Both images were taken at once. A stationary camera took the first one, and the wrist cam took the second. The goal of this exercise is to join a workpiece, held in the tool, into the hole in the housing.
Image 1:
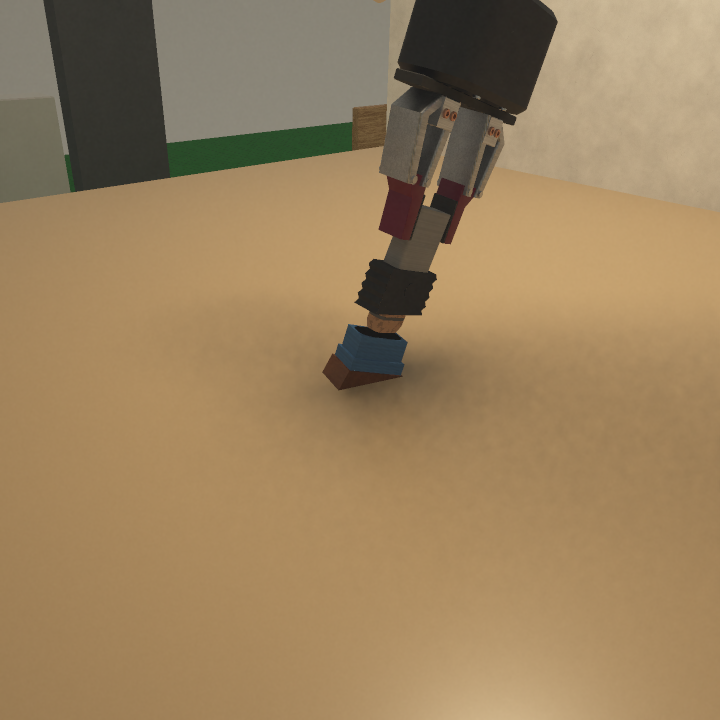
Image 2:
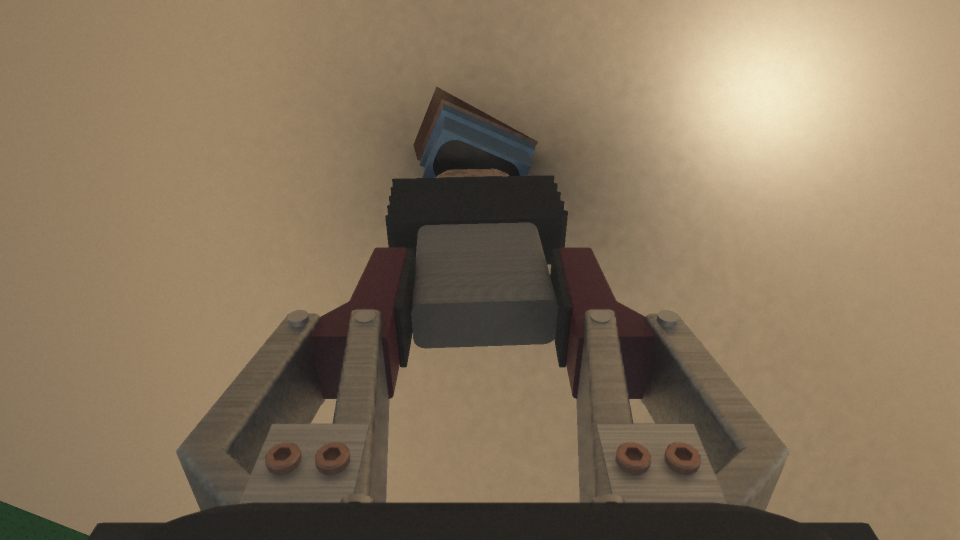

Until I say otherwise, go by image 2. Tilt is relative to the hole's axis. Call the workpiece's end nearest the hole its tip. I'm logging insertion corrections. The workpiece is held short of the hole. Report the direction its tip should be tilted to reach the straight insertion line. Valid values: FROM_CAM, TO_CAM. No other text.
FROM_CAM

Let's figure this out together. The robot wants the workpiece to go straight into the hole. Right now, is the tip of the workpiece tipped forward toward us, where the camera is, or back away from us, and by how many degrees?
Forward toward us, 2 degrees.

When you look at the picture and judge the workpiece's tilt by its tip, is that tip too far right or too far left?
The tip is too far left.

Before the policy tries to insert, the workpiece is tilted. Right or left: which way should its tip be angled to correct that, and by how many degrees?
Right, 3 degrees

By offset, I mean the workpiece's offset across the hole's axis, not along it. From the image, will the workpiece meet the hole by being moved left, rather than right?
No

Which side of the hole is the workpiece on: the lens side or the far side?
the far side

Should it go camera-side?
Yes.

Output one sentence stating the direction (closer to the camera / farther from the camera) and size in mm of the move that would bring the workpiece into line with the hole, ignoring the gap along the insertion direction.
Move it 2.8 mm closer to the camera.

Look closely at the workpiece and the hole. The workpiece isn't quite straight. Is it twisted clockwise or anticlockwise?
anticlockwise

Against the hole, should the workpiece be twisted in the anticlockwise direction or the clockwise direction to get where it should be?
clockwise

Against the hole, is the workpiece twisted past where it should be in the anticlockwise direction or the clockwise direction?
anticlockwise
